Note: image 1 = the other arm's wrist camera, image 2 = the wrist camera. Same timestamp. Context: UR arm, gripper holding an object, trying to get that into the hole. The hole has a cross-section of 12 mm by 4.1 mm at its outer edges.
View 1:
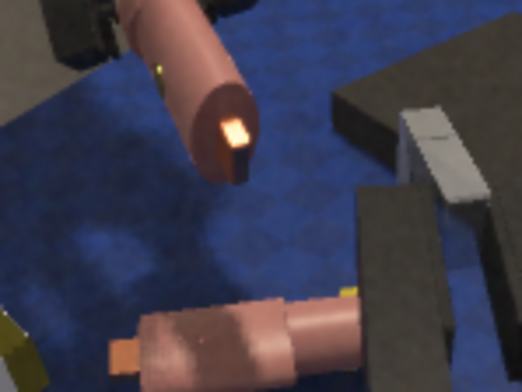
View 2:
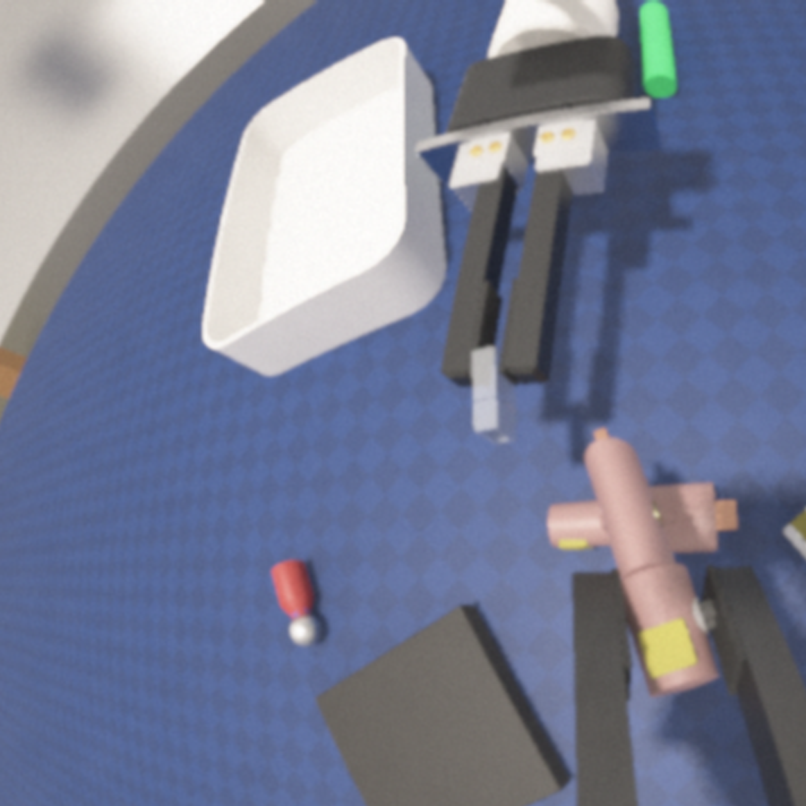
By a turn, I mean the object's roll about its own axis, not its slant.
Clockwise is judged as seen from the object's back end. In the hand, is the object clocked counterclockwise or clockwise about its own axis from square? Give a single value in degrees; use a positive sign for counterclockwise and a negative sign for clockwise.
20
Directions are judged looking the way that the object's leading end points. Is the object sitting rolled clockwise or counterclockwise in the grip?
counterclockwise
